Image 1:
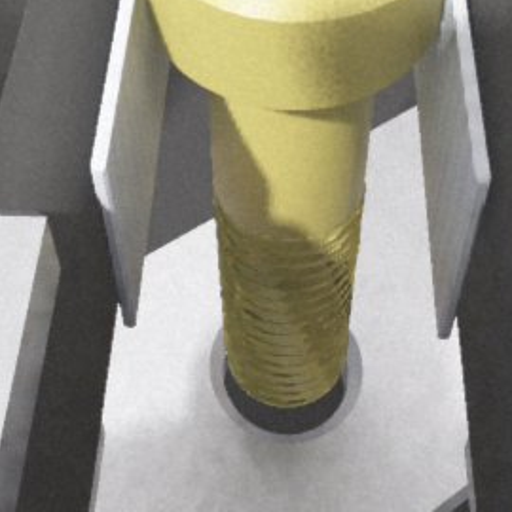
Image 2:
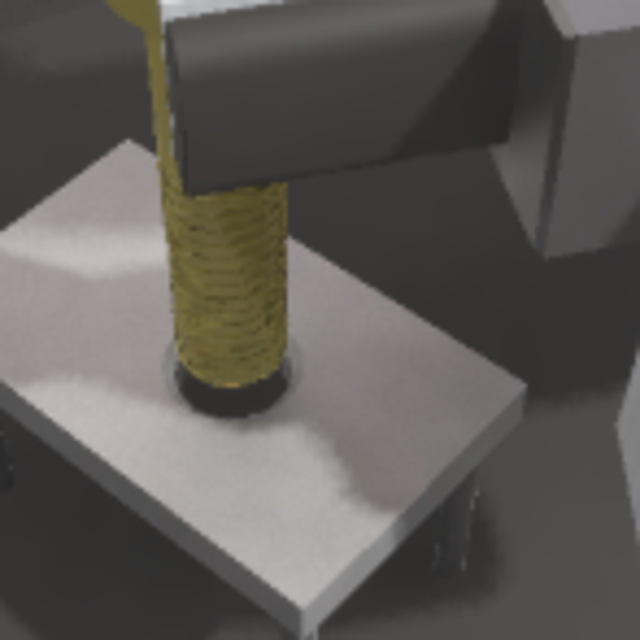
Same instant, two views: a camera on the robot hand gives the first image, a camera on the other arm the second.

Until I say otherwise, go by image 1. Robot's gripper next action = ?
It's lined up and straight, so push it straight in.
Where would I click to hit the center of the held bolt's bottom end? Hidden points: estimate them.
(285, 348)
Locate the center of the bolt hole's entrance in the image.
(286, 364)
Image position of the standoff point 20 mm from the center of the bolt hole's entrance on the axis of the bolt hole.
(293, 289)
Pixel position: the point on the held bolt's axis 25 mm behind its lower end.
(287, 246)
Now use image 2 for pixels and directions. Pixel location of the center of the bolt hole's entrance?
(232, 364)
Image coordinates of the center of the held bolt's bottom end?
(232, 344)
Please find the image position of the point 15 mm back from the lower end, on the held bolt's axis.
(228, 273)
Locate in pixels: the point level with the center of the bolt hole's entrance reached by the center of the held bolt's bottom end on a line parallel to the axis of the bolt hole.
(233, 366)
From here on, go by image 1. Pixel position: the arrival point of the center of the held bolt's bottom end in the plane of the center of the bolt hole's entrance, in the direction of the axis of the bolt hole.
(283, 364)
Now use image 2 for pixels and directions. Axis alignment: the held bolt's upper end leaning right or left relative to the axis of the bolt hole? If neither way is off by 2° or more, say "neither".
neither
